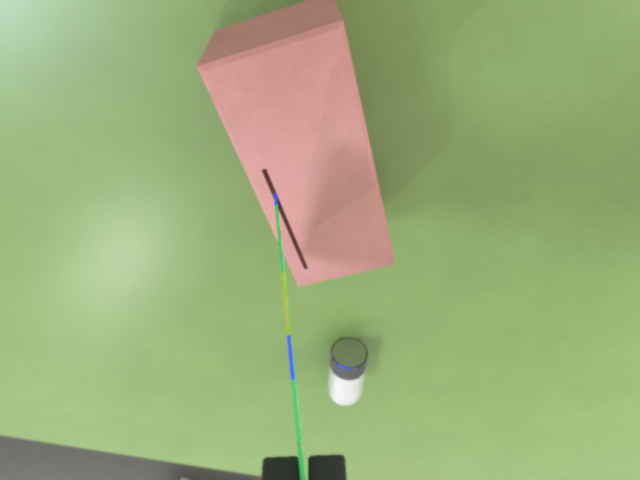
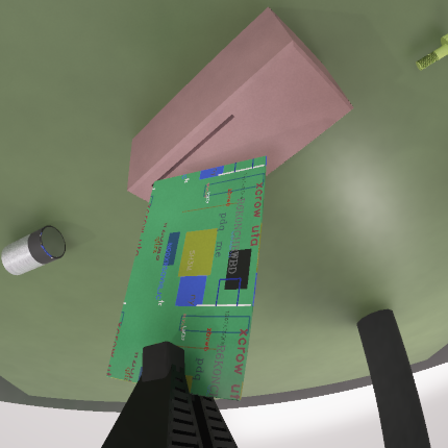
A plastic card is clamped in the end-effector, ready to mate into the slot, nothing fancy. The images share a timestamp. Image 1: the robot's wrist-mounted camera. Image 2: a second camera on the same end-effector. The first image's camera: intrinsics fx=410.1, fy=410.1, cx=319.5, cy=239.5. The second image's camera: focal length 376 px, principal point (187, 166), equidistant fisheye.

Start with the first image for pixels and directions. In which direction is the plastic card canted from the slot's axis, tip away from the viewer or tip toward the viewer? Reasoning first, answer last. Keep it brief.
If it were straight, the plastic card would be seen about 41° from end-on
It's seen about 58° from end-on
Its back end leans 58 - 41 = 17° away from the viewer, so its tip points toward the viewer
So: toward
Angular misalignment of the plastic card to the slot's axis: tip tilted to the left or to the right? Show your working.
Tip at (280, 238)
50 mm back along its center line: (293, 376)
If it were straight, that would be at (277, 356)
The difference has a component of 16.6 px to the right
At about 3.46 px/mm, that's 16.6 / 3.46 = 4.8 mm
Its back end leans asin(4.8 / 50) = 6° that way, so its tip points to the left
So: left
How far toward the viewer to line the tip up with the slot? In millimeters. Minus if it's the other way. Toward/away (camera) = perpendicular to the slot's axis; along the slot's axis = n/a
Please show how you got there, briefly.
The first image: tip at (280, 238), slot at (287, 224)
The second image: tip at (206, 169), slot at (190, 153)
Let g be the gap along the axis, d the offset away from the first image's camera, and s the offset to the right in the first image
s ≈ -2.7 mm
In the first image it looks 5.0 mm out along the axis: 0.62 g + 0.78 d + 0.01 s = 5.0
In the second image it looks 6.0 mm across the axis (right is positive): -0.9 d + 0.43 s = 6.0
Solving: g = 18.1 mm, d = -8.0 mm
So: -8.0
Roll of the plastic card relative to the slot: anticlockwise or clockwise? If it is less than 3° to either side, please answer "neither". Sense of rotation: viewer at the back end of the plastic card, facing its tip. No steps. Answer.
clockwise
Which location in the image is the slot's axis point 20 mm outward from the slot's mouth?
(287, 257)
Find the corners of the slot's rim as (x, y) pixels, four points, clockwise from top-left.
(261, 170), (266, 169), (307, 267), (304, 268)
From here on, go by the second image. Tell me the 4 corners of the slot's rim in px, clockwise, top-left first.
(151, 185), (231, 115), (234, 117), (154, 186)
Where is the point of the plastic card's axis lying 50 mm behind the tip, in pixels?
(184, 287)
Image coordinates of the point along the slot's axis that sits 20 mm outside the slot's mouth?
(192, 184)
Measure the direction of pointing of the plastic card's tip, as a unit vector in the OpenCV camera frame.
[0.17, -0.81, 0.56]
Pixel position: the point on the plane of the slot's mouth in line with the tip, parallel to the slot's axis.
(202, 142)
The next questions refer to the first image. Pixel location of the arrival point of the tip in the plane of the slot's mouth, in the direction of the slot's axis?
(280, 208)
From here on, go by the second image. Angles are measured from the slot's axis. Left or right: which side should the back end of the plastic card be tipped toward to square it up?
Right
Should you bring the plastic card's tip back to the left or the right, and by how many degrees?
The left, 14°
